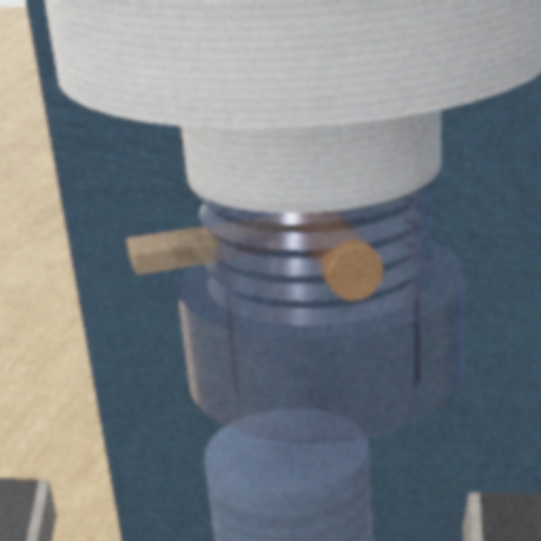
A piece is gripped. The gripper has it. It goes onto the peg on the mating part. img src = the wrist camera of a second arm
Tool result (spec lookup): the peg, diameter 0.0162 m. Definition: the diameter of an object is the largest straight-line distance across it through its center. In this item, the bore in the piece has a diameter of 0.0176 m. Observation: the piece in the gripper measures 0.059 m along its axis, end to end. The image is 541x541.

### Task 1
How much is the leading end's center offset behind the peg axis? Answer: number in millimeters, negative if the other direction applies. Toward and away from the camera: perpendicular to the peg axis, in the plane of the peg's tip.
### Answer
-1.8
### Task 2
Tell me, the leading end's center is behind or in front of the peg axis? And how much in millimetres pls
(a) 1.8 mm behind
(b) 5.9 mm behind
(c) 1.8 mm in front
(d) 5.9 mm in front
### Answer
c
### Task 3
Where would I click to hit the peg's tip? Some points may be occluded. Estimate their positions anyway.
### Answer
(286, 448)
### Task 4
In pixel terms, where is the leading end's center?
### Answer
(326, 375)
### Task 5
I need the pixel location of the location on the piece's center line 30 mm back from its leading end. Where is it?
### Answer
(306, 42)
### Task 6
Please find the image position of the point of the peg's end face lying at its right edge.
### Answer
(368, 442)
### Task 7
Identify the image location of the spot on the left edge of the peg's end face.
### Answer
(204, 454)
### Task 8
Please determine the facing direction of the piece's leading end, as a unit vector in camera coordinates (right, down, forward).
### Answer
[0.05, 0.83, 0.56]
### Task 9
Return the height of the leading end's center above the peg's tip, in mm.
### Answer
8.6 mm
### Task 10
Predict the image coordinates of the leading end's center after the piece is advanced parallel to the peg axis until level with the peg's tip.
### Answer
(331, 454)
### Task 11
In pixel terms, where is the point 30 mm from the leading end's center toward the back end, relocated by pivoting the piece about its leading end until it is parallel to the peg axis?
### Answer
(306, 42)
